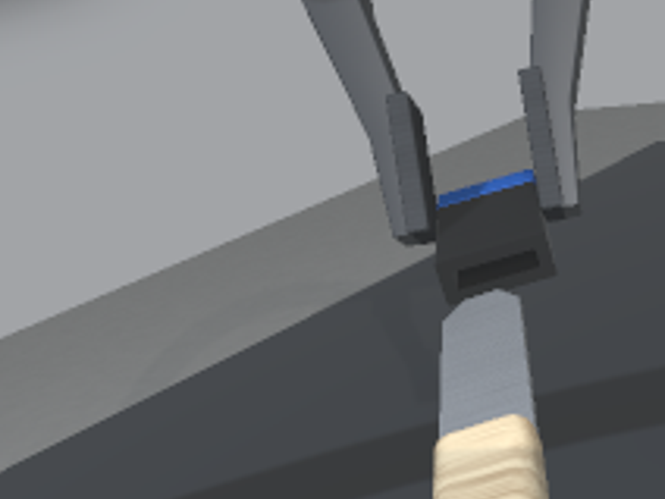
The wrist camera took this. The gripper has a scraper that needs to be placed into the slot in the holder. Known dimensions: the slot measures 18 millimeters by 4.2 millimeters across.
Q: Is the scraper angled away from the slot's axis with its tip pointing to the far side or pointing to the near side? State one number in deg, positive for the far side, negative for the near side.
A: -0.7

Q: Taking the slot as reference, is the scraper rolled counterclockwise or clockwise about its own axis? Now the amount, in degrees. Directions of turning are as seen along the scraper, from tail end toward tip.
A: counterclockwise, 2.9°

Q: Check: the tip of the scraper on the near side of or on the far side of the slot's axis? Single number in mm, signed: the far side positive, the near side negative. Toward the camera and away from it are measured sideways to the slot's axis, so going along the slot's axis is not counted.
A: 2.7

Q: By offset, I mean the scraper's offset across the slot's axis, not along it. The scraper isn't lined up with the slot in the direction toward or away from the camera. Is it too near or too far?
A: Too far

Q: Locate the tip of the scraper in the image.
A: (481, 297)

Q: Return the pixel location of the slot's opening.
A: (496, 269)

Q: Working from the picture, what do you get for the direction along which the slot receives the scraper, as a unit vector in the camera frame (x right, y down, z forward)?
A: [-0.05, -0.43, 0.90]

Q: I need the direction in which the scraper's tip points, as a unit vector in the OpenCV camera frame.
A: [-0.05, -0.44, 0.90]

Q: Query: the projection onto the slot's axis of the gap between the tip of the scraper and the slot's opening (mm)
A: 7.4 mm

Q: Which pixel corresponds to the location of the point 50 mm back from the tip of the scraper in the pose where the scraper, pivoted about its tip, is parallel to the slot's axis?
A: (487, 422)

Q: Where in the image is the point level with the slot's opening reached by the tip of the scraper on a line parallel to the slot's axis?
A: (480, 282)

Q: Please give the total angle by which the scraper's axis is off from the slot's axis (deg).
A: 0.7°
